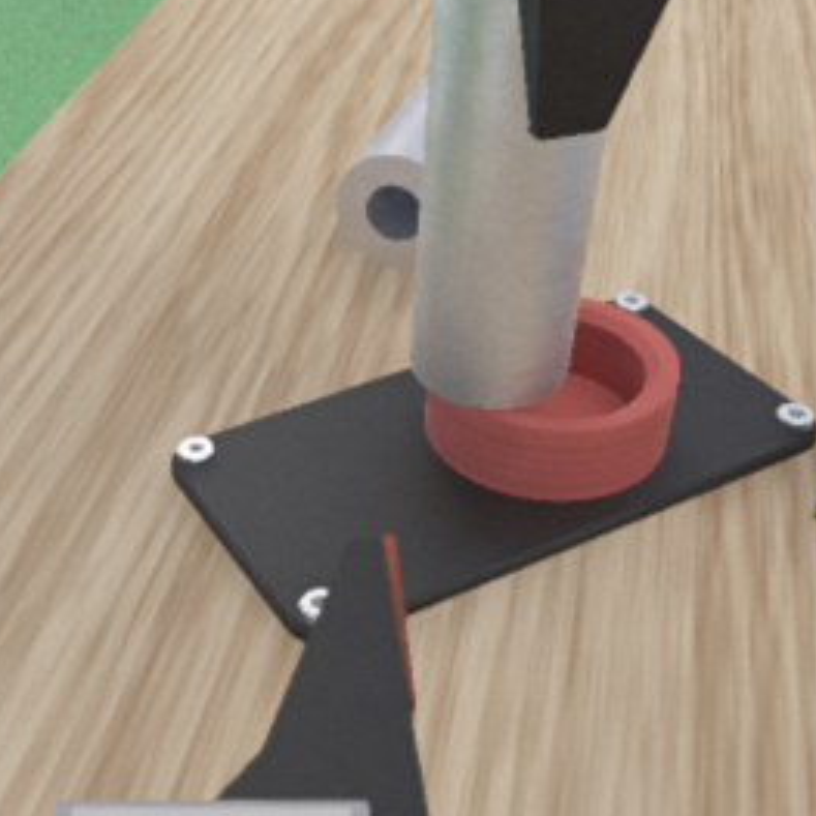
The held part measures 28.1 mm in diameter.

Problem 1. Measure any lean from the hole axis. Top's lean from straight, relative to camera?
2° toward the camera.
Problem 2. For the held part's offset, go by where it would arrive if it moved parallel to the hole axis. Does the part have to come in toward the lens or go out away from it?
out
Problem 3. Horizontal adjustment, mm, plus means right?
11.2 mm
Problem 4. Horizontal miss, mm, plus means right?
-11.2 mm
